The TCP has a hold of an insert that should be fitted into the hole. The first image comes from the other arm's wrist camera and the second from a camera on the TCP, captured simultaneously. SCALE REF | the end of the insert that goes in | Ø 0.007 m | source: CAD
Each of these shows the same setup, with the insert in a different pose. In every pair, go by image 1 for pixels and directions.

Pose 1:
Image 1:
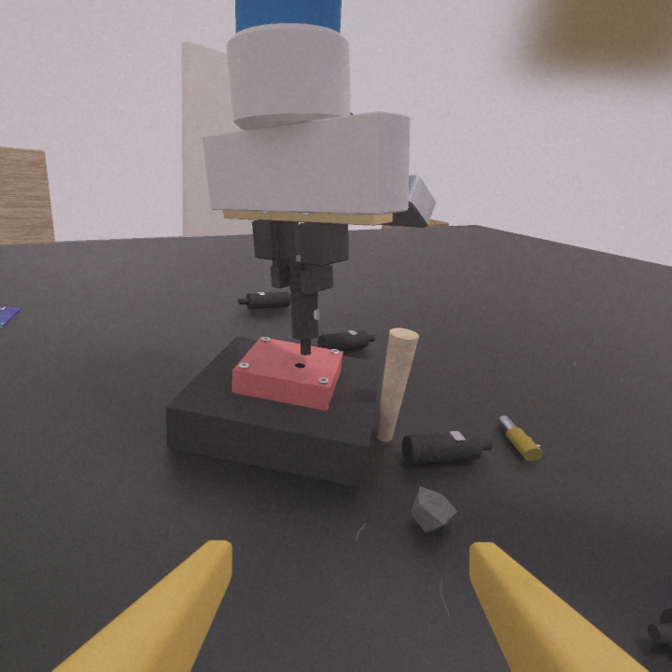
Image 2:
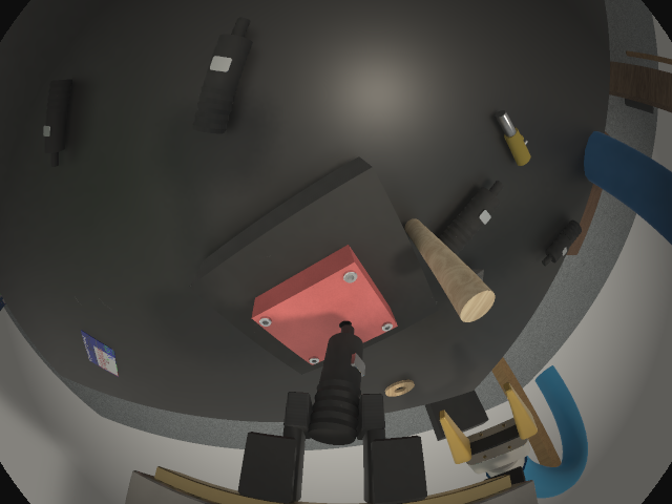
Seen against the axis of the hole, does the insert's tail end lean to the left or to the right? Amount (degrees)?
Left, 8 degrees

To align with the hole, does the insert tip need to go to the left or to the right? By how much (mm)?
Left, 3.0 mm

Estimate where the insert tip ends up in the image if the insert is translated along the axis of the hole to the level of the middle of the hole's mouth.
(304, 363)

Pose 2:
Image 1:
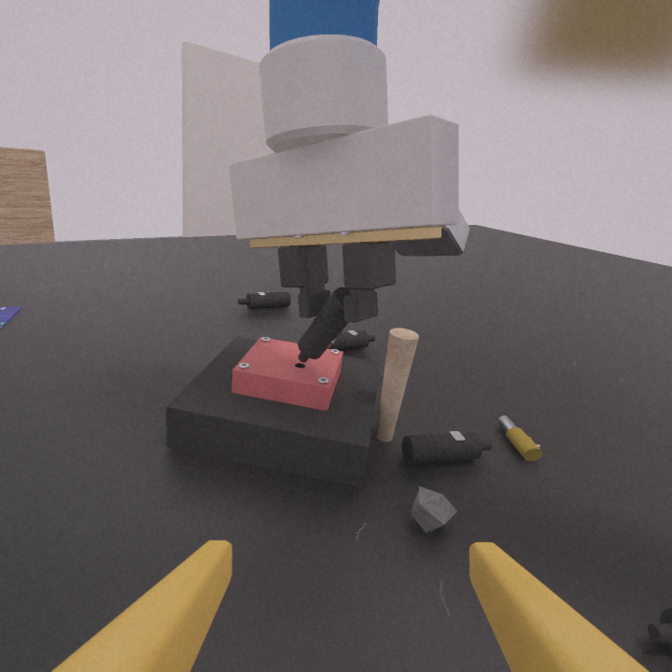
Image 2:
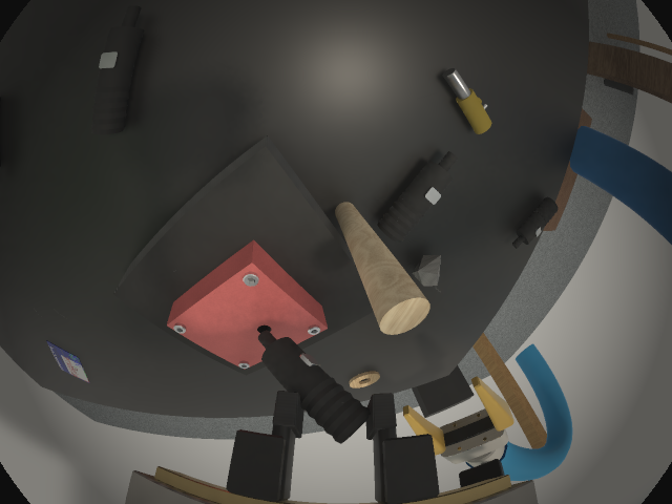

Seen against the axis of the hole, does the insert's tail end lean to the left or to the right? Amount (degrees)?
Right, 22 degrees

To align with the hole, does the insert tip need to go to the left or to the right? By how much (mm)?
Left, 0.9 mm

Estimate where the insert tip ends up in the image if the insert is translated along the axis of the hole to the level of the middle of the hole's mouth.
(301, 364)

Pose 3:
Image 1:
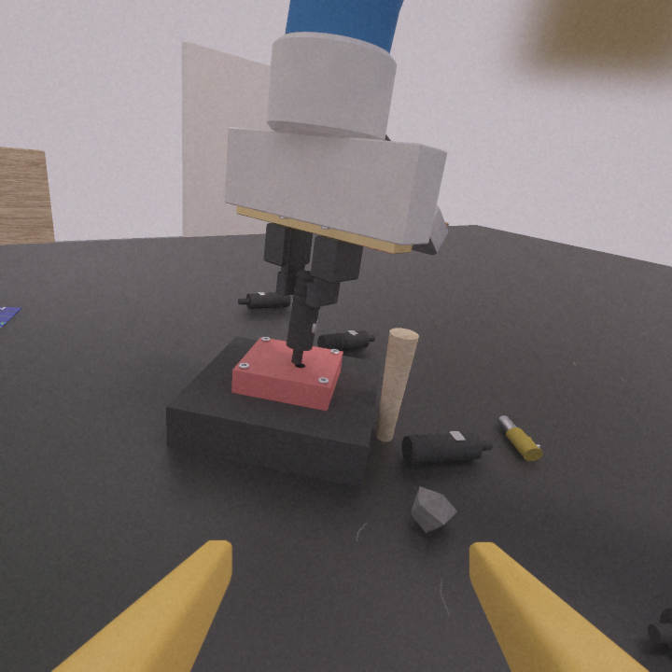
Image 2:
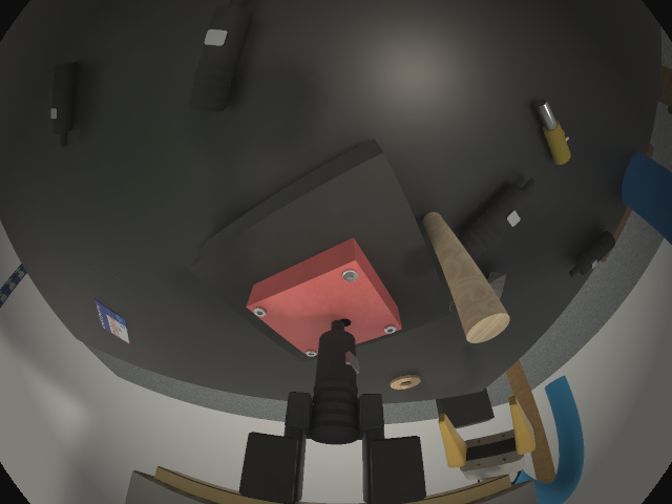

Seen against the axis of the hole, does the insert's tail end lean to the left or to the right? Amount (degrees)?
Right, 4 degrees

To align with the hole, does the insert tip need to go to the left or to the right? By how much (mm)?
Right, 2.8 mm

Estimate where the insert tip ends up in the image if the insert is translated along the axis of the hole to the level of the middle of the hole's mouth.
(296, 363)

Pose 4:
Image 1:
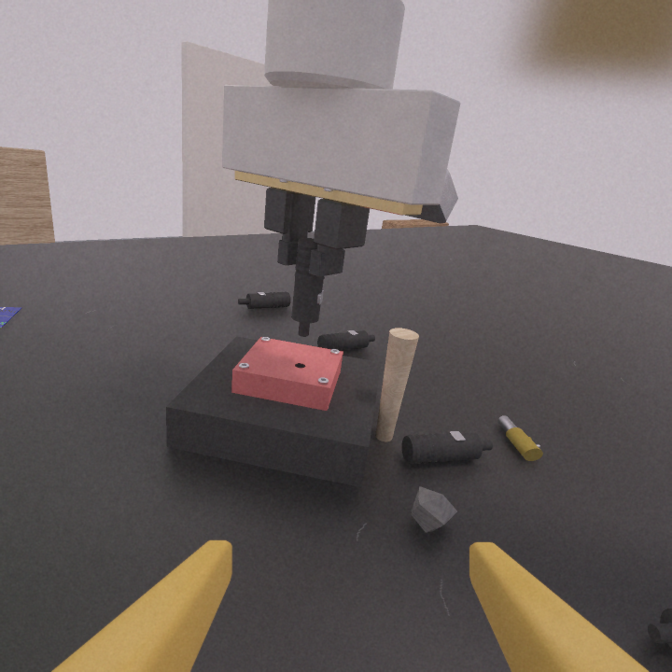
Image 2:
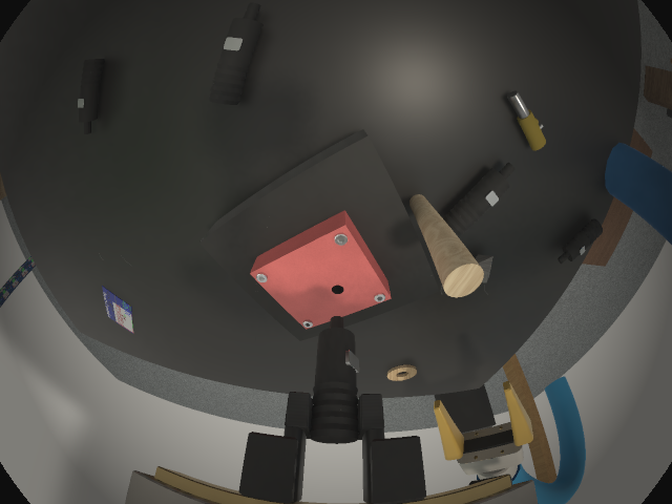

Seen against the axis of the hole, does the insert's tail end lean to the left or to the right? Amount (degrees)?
0 degrees

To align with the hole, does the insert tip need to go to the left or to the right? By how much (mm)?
0.0 mm

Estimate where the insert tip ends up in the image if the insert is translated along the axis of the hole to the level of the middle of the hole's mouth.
(300, 365)
